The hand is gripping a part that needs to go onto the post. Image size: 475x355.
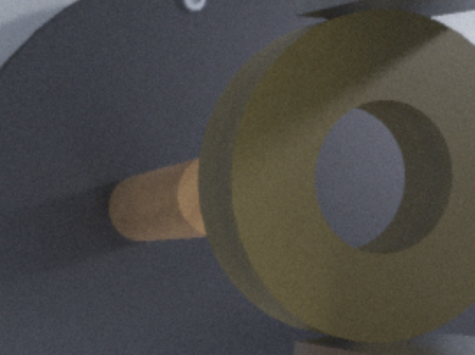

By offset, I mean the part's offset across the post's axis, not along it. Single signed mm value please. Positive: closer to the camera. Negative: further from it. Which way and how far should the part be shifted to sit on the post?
-3.7
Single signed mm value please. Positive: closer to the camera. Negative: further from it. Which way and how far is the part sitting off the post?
3.7
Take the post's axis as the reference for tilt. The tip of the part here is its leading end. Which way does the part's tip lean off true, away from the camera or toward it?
Toward
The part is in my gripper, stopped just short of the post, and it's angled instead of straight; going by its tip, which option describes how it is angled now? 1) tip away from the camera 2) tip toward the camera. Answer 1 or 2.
2
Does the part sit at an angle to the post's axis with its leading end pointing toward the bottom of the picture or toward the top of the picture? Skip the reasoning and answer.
Up
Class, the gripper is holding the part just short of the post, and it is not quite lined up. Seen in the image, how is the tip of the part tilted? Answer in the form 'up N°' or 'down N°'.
up 5°
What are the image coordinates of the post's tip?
[216, 195]
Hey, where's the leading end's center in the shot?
[340, 178]
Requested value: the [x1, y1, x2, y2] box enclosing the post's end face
[177, 154, 255, 235]
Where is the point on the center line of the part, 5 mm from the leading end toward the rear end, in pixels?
[368, 177]
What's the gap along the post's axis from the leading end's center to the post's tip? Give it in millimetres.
42.6 mm
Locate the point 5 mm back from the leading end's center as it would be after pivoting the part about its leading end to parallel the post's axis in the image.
[365, 174]
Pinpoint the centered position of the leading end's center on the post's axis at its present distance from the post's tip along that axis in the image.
[369, 169]
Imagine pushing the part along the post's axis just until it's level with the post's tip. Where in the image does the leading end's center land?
[195, 202]
